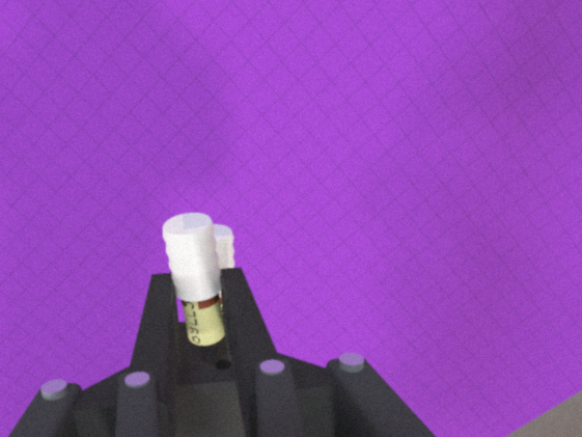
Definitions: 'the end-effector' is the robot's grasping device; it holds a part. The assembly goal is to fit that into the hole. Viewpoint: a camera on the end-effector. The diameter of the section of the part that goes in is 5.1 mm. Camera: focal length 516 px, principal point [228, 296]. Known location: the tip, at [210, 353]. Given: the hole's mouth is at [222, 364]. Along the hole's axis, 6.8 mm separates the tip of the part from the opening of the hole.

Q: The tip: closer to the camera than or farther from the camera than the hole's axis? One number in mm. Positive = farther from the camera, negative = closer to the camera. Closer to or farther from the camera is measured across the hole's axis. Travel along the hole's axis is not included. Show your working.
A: Tip at [210, 353], hole at [222, 364]
Gap along the axis ≈ 6.8 mm
Pushed straight in, it lands at [211, 369]
Its miss has a component of 3.9 px closer to the camera
Scale that way ≈ 1.92 px/mm
Offset = 3.9 / 1.92 = 2.0 mm
Answer: -2.0

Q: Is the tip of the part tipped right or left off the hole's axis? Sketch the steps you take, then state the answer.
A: Tip at [210, 353]
30 mm back along its center line: [196, 274]
If it were straight, that would be at [203, 271]
The difference has a component of 7.8 px left
At about 3.44 px/mm, that's 7.8 / 3.44 = 2.3 mm
Its rear end leans asin(2.3 / 30) = 4° that way, so its tip points right
Answer: Right

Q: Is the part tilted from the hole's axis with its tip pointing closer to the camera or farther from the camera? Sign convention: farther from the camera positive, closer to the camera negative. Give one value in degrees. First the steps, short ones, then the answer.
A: If it were straight, the part would be seen about 53° from end-on
It's seen about 50° from end-on
Its rear end leans 53 - 50 = 3° closer to the camera, so its tip points farther from the camera
Answer: 3

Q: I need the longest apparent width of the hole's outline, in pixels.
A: 16

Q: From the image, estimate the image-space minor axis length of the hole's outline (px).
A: 10

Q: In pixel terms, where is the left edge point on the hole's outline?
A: [214, 365]

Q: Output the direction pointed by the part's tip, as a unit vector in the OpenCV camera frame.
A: [0.11, 0.82, 0.56]
